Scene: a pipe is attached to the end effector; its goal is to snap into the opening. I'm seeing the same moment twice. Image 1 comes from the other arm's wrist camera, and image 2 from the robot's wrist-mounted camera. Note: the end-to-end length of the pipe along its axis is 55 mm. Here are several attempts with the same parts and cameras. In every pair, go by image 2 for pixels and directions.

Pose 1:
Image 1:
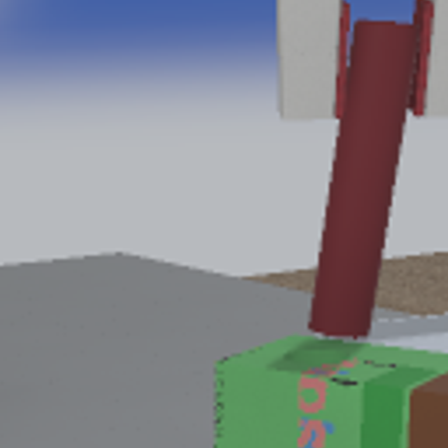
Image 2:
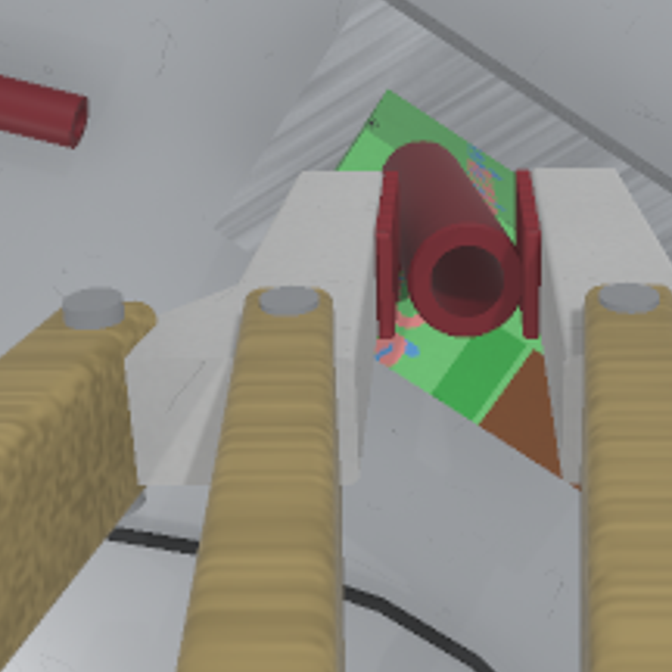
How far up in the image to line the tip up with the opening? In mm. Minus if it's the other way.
-12.4
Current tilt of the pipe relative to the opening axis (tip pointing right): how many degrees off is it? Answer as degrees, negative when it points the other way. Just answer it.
-7
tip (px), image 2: (421, 181)
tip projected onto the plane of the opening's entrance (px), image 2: (421, 179)
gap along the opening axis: 1.9 mm

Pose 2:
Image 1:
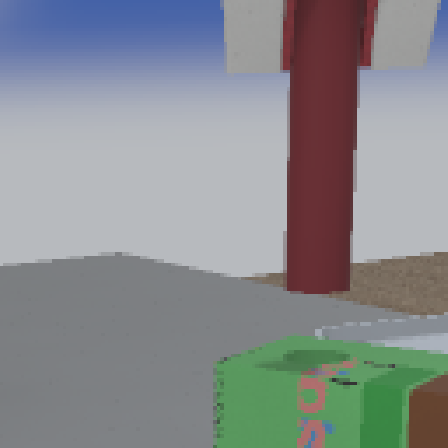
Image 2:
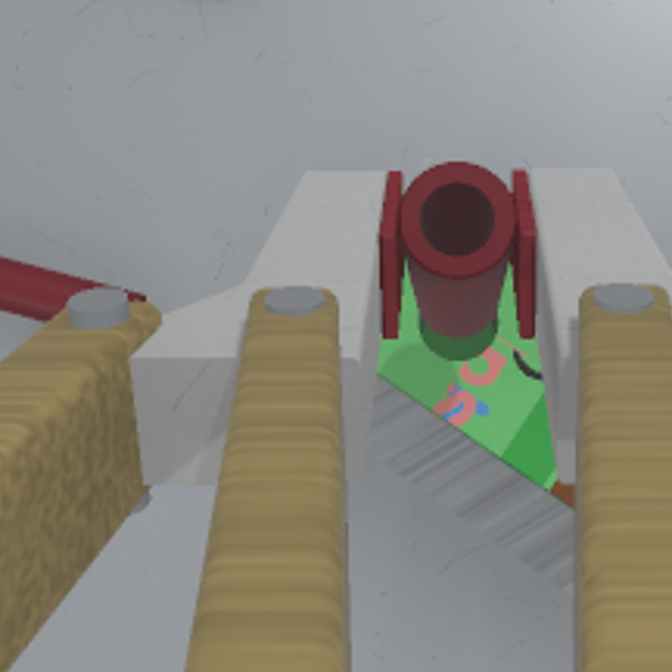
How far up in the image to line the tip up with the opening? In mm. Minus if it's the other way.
-2.2
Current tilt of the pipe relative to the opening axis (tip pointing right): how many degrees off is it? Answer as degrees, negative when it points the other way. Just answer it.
0
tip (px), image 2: (457, 296)
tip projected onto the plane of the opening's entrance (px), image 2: (458, 306)
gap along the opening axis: 11.9 mm

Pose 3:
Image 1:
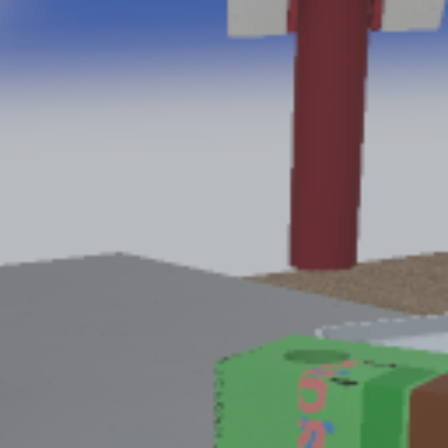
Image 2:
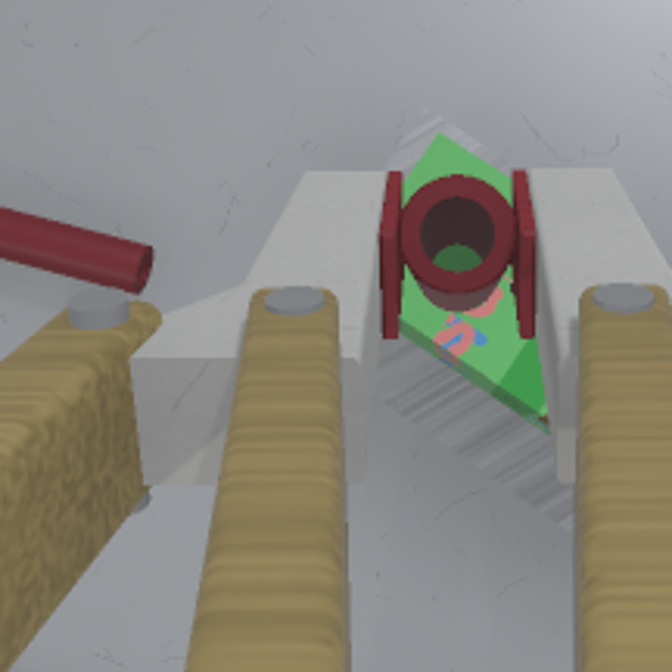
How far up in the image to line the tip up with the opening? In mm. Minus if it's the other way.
4.6
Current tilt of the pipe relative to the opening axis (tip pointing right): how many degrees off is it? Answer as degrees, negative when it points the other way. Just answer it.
0
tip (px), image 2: (457, 270)
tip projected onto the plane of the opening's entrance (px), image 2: (457, 284)
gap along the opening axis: 17.3 mm

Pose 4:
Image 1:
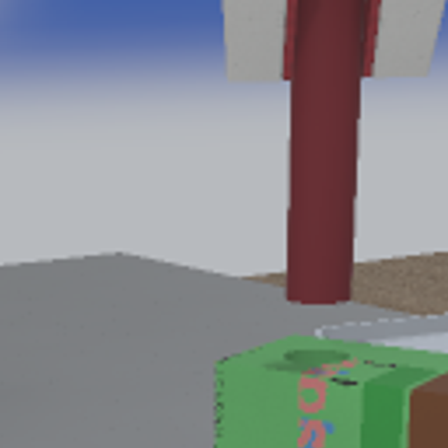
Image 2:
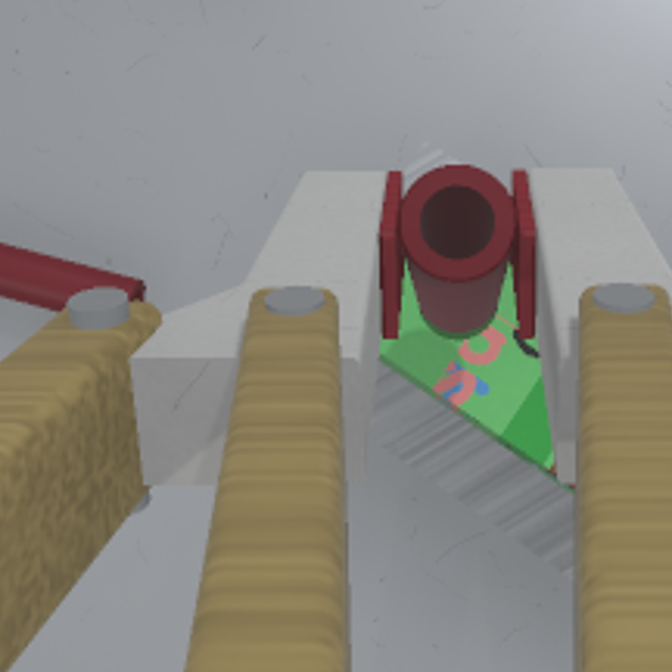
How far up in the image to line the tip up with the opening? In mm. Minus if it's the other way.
0.0
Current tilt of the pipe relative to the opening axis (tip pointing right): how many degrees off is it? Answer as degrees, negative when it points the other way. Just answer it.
0
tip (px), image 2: (458, 291)
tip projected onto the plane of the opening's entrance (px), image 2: (458, 299)
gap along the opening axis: 10.5 mm

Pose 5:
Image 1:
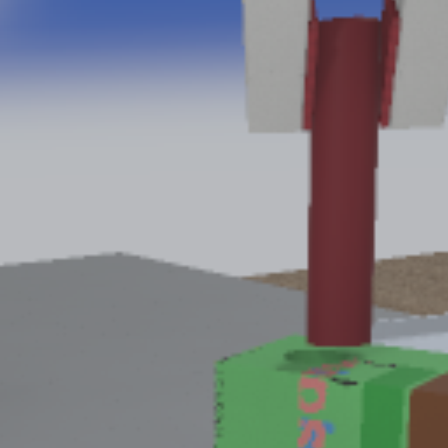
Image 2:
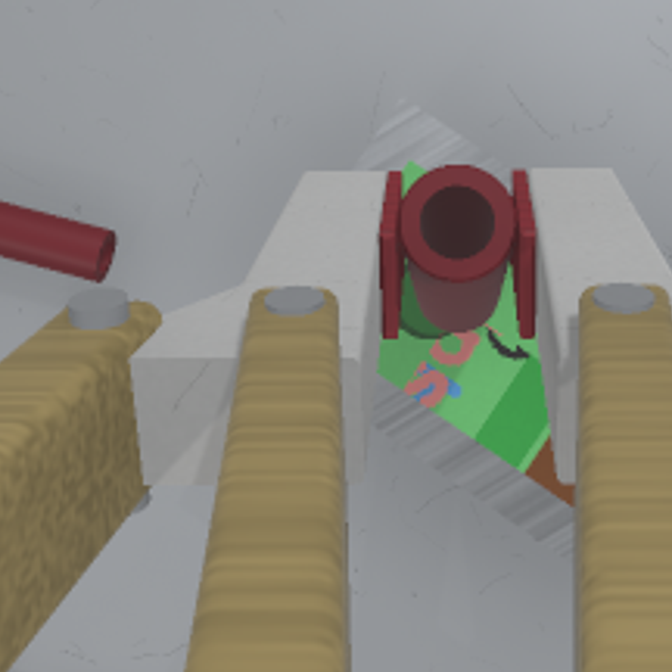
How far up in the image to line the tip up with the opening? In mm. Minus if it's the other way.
-0.9
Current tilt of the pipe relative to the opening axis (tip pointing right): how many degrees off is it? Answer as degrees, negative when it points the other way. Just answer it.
0
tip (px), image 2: (458, 291)
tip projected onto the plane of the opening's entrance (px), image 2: (458, 291)
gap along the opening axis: 2.1 mm

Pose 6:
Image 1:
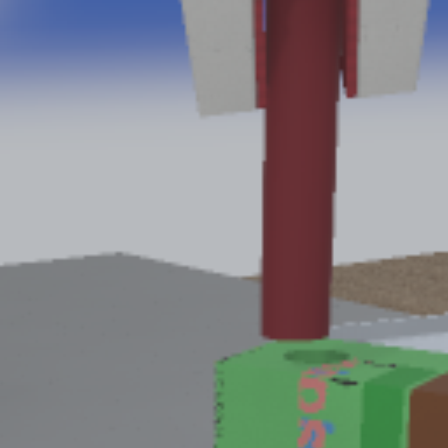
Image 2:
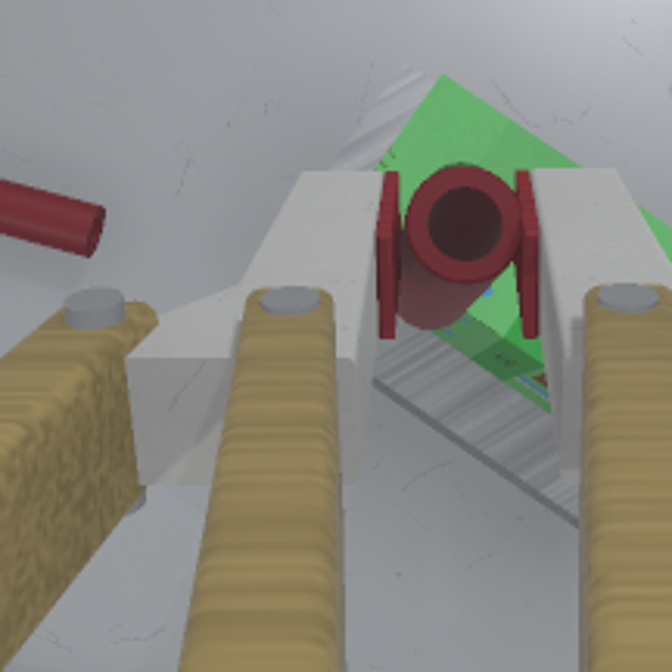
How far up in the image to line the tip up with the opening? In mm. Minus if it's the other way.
13.5
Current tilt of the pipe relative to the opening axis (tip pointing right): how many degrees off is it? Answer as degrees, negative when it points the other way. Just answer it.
0
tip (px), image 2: (430, 288)
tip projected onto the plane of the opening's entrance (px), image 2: (427, 293)
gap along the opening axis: 6.9 mm
